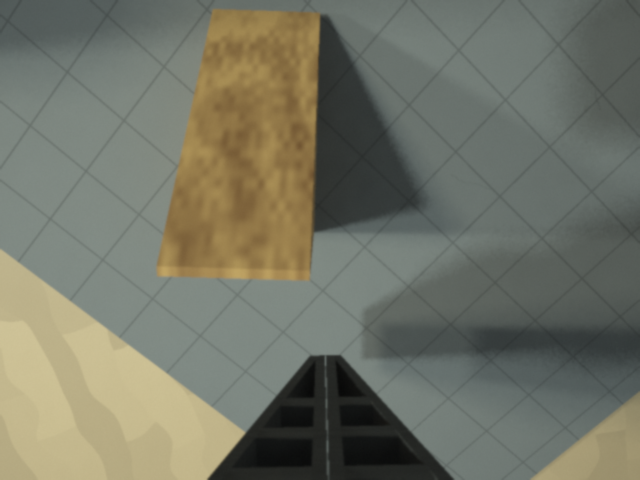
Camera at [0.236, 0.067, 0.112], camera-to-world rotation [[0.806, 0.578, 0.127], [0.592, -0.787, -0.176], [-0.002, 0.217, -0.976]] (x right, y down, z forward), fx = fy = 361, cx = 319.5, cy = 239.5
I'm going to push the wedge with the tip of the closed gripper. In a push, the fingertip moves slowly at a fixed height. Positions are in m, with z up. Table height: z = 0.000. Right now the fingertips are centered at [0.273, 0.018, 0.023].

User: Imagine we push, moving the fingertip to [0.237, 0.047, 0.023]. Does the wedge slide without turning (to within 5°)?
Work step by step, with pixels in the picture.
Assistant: The push goes from [326, 384] to [276, 227].
In the picture, it goes mostly up.
The center of mass is at [259, 161]. Projected to the push's height, it's at [254, 161].
The push's line passes through the center of mass.
Pushing up, through the center of mass, slides it with almost no turn.
Answer: Yes.

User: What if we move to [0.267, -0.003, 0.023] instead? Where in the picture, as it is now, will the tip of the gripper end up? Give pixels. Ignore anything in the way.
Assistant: [266, 427]

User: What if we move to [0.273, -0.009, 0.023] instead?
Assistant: [270, 451]

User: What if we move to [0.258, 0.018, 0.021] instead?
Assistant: [281, 350]

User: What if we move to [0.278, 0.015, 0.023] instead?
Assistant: [334, 403]
